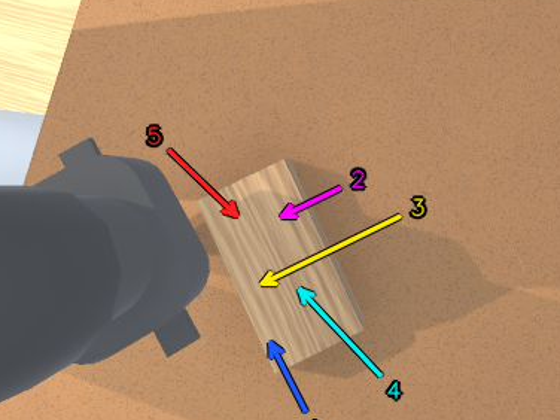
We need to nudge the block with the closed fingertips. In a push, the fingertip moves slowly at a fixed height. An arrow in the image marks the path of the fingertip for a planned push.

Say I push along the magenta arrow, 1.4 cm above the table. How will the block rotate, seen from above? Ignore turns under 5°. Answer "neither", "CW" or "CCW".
CCW

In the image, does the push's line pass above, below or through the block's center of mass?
Above it

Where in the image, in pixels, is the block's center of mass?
(282, 261)

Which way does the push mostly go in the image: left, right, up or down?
left

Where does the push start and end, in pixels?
From (339, 188) to (282, 216)
